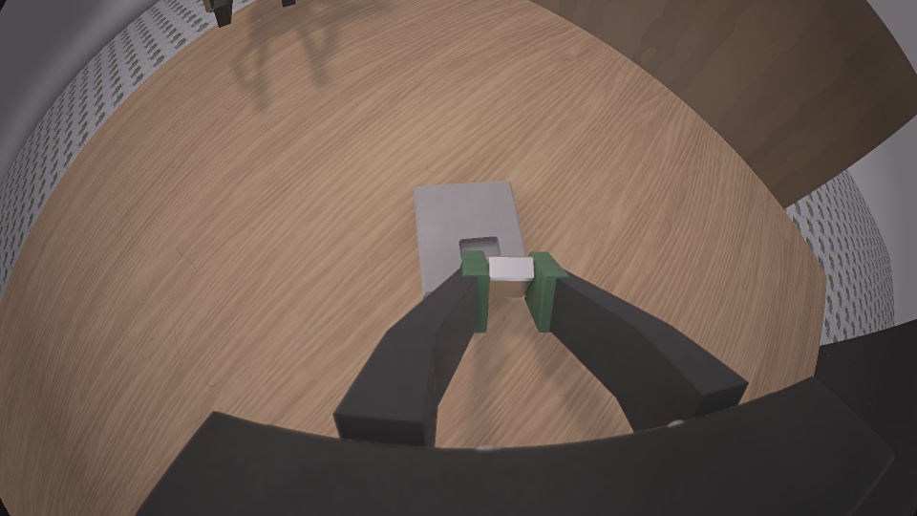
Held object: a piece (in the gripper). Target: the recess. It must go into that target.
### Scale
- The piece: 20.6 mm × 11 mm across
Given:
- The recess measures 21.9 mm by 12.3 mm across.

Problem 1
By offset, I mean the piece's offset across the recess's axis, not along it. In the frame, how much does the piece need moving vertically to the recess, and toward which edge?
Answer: 23.0 mm, toward the top edge
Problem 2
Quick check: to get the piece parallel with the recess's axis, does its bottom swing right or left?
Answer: left
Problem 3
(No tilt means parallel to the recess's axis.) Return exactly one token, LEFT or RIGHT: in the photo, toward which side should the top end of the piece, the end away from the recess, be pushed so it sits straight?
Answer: RIGHT
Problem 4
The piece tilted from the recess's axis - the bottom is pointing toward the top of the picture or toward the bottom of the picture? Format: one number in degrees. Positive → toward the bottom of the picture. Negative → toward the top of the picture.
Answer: 4
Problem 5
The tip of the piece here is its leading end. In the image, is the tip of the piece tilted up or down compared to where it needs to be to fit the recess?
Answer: down
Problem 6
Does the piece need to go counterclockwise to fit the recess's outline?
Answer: Yes
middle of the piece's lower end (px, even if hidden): (502, 287)
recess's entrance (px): (480, 248)
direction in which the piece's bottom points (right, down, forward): [-0.01, 0.39, 0.92]
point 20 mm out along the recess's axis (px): (486, 233)
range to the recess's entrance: 17.4 cm
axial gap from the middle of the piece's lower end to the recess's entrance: 8.0 mm
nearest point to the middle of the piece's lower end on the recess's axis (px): (482, 242)
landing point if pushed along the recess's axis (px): (499, 290)
